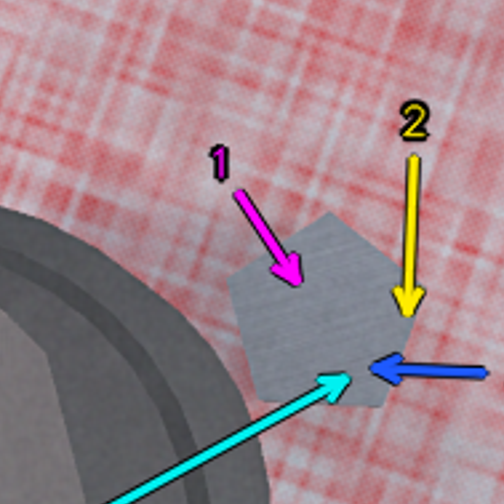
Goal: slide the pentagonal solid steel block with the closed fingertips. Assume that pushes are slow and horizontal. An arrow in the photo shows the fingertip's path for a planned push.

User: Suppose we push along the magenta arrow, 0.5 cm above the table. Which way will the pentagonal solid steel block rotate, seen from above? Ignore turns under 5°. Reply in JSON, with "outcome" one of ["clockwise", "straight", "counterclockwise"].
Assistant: {"outcome": "straight"}

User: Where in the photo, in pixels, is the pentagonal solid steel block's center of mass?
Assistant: (325, 322)

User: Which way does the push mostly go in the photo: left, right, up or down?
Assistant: down

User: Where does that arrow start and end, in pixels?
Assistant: From (239, 194) to (296, 280)
